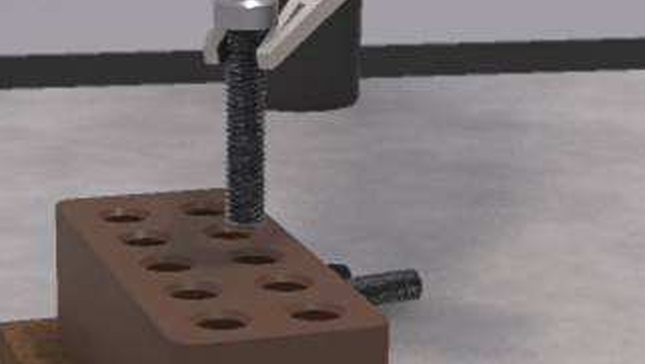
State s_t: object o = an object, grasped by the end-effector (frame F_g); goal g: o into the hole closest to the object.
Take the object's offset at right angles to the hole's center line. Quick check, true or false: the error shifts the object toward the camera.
True
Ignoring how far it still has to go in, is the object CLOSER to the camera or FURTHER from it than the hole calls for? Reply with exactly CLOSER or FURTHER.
CLOSER
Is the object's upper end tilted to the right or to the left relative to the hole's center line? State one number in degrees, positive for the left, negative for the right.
0
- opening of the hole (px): [256, 255]
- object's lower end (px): [245, 221]
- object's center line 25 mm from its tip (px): [245, 138]
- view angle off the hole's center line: 73°
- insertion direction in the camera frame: [-0.01, 0.96, 0.29]
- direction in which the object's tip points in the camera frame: [-0.01, 0.95, 0.30]
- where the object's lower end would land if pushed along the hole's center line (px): [244, 260]
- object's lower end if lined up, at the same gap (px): [256, 217]
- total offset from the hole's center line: 5.5 mm
